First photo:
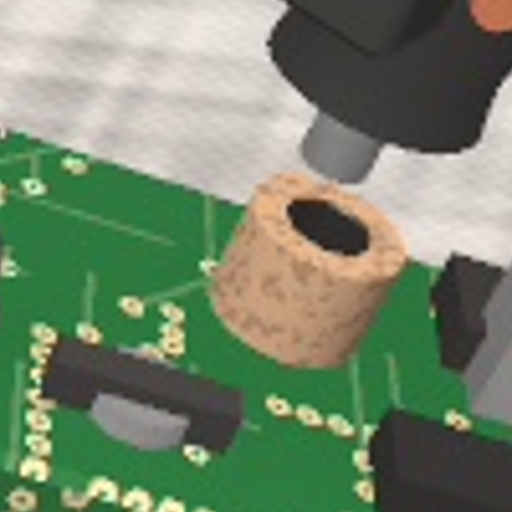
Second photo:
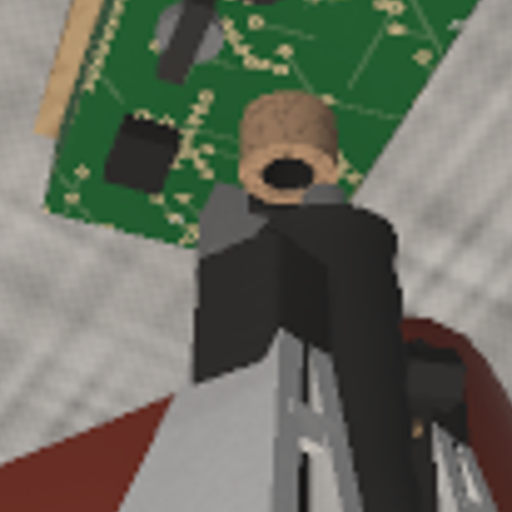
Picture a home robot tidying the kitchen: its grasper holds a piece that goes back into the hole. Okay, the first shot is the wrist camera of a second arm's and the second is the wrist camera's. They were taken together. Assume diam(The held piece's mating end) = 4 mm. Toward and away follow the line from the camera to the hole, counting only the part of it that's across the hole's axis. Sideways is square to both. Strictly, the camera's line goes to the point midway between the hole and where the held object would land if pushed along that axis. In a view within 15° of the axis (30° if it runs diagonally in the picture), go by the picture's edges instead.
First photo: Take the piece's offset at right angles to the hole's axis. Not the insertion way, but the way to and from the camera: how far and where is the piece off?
3 mm too far from the camera
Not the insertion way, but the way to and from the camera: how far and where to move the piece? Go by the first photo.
3 mm closer to the camera
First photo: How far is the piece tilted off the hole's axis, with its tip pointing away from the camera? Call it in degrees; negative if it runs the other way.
-2
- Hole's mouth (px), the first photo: (329, 225)
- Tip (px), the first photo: (332, 163)
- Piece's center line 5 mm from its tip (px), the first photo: (373, 87)
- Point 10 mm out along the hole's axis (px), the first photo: (410, 73)
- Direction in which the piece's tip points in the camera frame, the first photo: [-0.33, 0.76, 0.56]
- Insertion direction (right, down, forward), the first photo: [-0.31, 0.74, 0.59]
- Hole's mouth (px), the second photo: (288, 175)
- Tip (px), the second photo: (323, 196)
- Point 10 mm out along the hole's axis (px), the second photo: (287, 266)
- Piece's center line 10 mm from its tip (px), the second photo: (328, 291)
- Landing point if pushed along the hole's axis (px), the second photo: (323, 180)
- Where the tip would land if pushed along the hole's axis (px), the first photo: (318, 190)
